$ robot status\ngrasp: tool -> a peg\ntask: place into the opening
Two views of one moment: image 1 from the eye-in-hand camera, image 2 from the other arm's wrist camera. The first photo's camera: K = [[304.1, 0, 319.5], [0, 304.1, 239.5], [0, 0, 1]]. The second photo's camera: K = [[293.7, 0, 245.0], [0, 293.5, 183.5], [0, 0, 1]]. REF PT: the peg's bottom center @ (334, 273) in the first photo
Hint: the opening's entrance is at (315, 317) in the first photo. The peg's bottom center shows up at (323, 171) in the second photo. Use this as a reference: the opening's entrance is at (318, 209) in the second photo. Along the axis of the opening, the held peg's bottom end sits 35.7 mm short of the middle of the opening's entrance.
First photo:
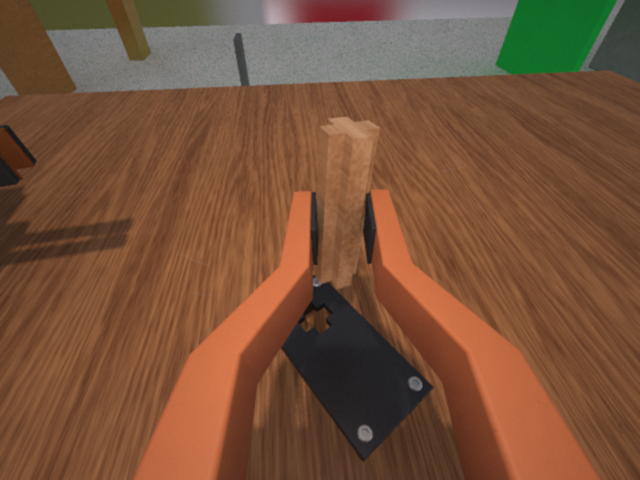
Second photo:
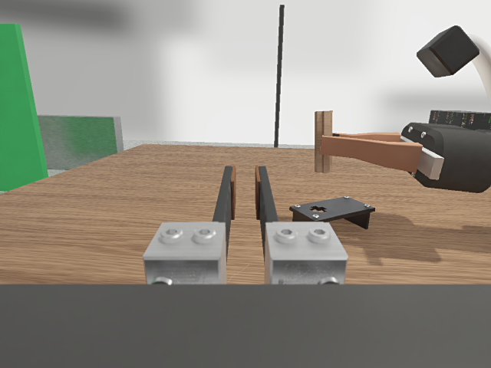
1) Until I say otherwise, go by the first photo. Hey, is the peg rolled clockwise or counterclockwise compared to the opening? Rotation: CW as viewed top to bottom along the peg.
clockwise
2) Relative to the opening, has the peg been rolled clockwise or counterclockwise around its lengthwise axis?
clockwise
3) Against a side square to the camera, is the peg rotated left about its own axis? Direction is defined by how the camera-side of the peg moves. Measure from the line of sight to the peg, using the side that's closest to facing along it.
no
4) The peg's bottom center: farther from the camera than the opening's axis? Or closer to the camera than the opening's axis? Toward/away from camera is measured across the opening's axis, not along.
closer
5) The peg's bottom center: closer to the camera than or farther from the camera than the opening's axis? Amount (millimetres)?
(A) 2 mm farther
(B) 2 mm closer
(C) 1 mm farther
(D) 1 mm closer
B
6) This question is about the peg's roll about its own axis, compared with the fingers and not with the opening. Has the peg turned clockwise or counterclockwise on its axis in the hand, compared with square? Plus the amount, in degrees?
24° counterclockwise
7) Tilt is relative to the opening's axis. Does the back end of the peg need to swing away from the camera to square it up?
No
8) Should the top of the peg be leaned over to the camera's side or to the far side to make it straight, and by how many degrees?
To the camera's side, 4 degrees.
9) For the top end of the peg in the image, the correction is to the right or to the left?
left
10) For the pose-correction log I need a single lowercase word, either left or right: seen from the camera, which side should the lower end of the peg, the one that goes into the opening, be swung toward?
right
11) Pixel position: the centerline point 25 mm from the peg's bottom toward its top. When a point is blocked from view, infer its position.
(340, 222)
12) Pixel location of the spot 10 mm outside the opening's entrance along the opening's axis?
(315, 305)
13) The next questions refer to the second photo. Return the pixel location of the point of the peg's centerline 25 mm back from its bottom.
(323, 145)
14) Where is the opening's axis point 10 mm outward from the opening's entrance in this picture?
(319, 199)
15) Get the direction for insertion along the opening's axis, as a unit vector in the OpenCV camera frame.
[-0.01, 0.96, 0.29]
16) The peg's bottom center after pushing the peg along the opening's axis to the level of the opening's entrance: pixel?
(320, 206)
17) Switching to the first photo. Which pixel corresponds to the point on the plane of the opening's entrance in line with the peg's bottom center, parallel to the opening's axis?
(332, 320)
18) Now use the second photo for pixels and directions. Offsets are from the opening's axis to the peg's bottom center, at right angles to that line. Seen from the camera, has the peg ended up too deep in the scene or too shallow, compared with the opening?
Too deep
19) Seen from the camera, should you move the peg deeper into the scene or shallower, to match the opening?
Shallower
